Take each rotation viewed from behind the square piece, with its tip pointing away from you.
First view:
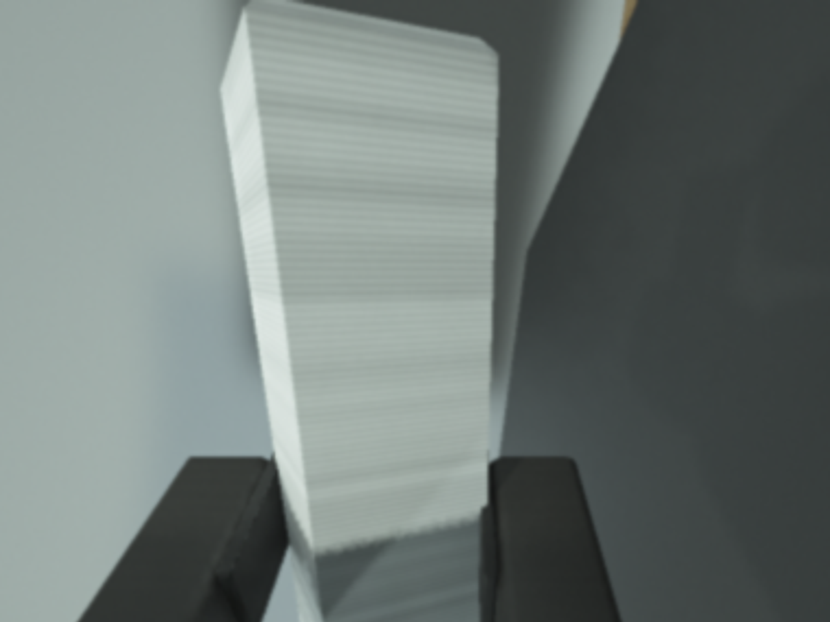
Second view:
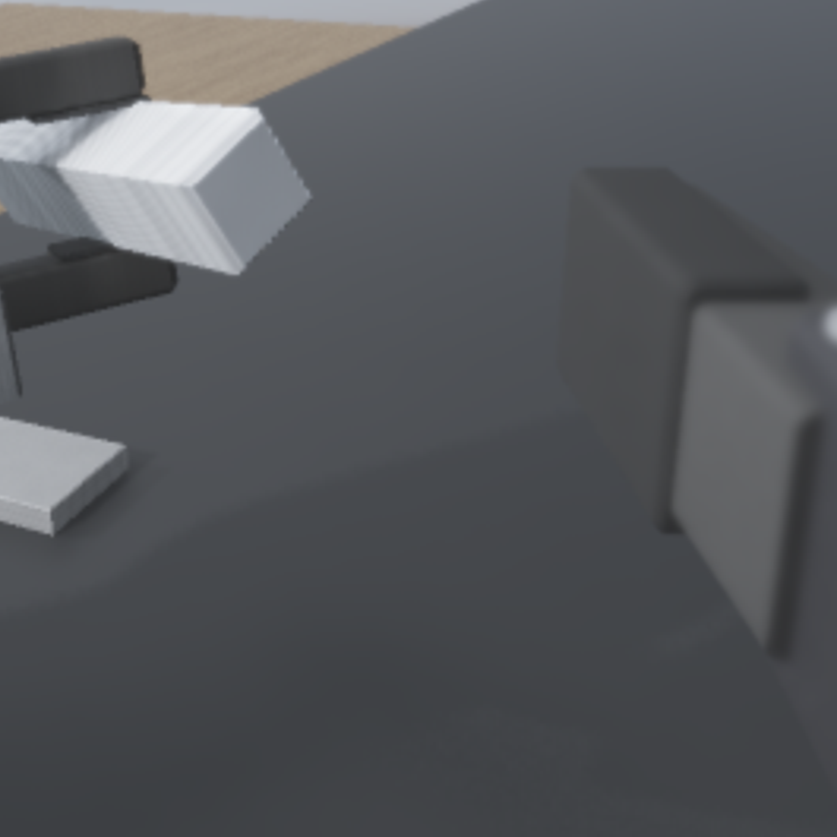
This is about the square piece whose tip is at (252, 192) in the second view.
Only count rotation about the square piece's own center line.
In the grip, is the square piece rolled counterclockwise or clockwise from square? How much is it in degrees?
Clockwise, 26 deg
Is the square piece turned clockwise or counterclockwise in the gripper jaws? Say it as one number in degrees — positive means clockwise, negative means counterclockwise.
26
